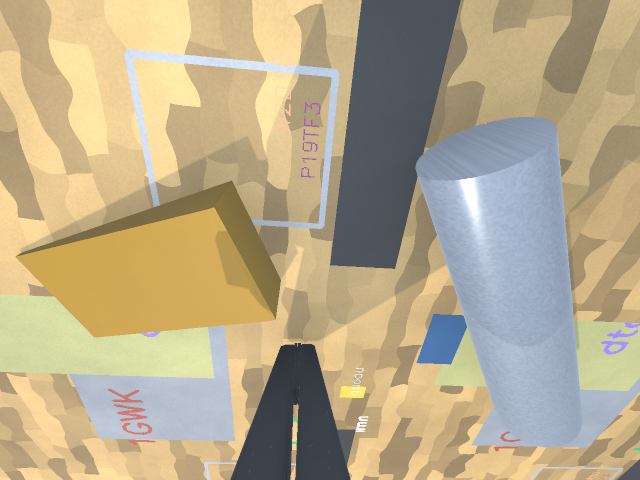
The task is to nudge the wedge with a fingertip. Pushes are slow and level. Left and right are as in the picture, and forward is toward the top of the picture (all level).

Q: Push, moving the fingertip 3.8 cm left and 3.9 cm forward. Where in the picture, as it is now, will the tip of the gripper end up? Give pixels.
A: (201, 285)

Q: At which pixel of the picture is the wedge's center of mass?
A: (174, 270)

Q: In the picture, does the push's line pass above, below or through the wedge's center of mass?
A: Through it

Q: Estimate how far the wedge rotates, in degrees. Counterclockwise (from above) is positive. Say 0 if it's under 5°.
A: 0

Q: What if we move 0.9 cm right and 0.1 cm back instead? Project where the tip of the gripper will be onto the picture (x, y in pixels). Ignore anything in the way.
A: (318, 351)
